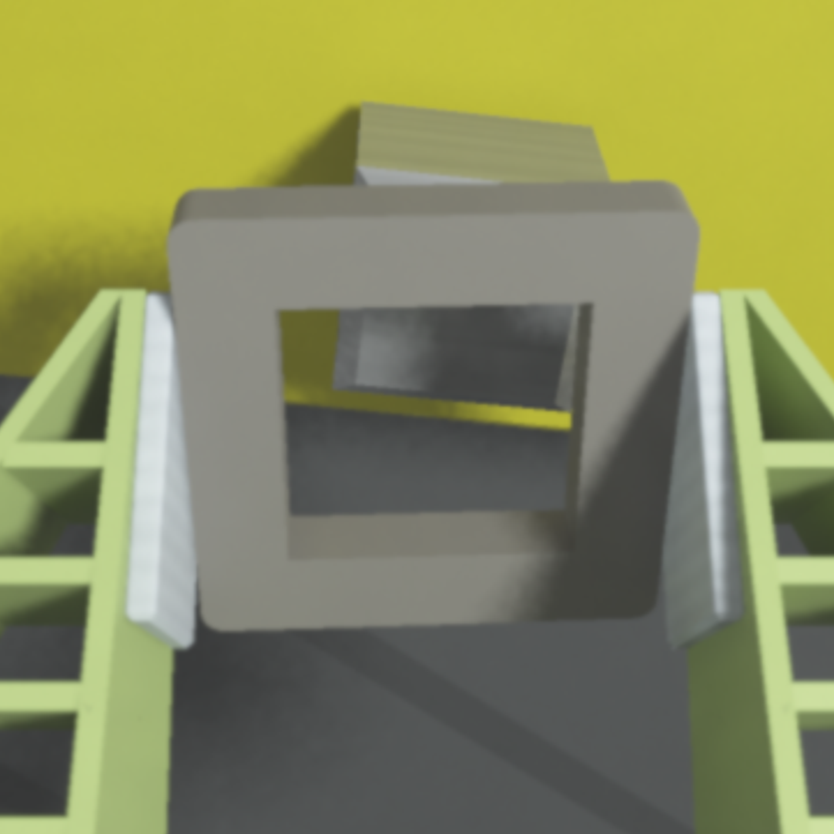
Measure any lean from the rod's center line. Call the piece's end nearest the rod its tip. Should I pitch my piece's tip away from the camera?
Yes.
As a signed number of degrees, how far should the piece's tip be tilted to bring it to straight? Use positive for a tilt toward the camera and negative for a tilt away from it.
-2°
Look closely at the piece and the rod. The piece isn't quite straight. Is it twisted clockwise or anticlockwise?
anticlockwise
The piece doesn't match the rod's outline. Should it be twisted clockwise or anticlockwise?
clockwise
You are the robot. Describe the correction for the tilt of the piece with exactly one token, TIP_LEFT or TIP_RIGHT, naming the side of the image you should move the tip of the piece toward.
TIP_RIGHT
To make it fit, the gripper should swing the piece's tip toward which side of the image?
Right
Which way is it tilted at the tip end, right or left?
left
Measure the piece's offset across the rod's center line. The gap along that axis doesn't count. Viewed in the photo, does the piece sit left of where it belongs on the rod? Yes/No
Yes
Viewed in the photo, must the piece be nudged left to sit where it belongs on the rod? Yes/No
No
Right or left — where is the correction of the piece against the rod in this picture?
Right
